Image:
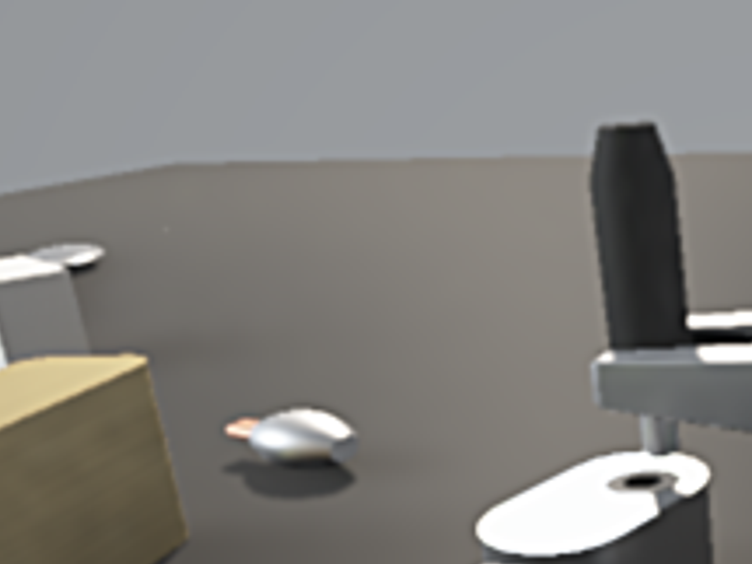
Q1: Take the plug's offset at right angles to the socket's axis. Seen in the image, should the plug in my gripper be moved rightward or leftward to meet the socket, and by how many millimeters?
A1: Leftward, 3 mm

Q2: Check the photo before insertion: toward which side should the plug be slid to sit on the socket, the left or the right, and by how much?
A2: The left, 3 mm

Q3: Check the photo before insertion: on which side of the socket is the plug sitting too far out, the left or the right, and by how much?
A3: The right, 3 mm
